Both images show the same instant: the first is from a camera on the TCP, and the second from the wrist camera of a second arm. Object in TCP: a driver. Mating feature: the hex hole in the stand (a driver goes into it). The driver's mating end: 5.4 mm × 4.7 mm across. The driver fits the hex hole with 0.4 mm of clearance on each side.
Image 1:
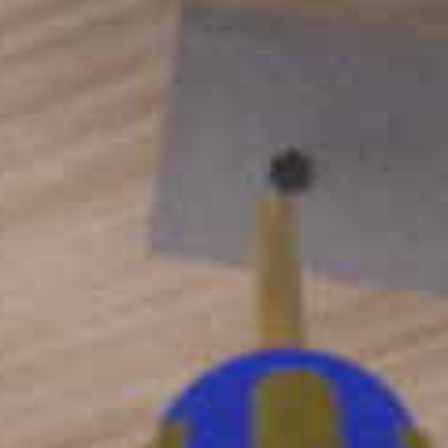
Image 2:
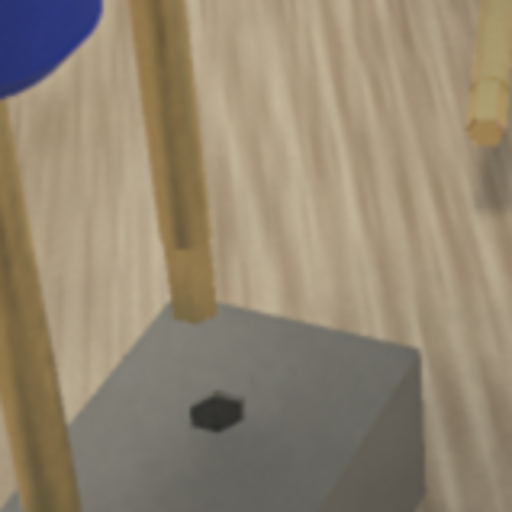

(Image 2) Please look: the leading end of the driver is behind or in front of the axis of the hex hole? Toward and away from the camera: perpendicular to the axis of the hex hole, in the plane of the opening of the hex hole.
Behind
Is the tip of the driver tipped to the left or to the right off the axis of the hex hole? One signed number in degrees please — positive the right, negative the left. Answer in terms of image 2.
0.0
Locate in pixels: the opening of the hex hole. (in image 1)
(292, 173)
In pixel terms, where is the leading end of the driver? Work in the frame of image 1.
(274, 214)
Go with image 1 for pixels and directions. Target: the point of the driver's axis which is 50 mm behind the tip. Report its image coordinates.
(281, 373)
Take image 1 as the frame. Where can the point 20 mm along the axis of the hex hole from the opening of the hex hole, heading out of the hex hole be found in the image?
(296, 220)
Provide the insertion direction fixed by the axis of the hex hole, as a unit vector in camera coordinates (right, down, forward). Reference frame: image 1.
[-0.01, -0.39, 0.92]
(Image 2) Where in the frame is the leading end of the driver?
(195, 311)
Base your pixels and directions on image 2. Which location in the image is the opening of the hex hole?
(215, 410)
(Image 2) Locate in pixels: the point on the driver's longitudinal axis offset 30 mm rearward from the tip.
(164, 64)
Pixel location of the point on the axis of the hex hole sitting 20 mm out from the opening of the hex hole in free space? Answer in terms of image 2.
(197, 261)
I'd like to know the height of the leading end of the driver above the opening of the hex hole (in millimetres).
11 mm
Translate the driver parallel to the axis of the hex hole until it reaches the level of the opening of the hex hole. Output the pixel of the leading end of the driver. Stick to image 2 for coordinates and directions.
(205, 394)
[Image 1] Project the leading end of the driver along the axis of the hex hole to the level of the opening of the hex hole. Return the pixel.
(273, 187)
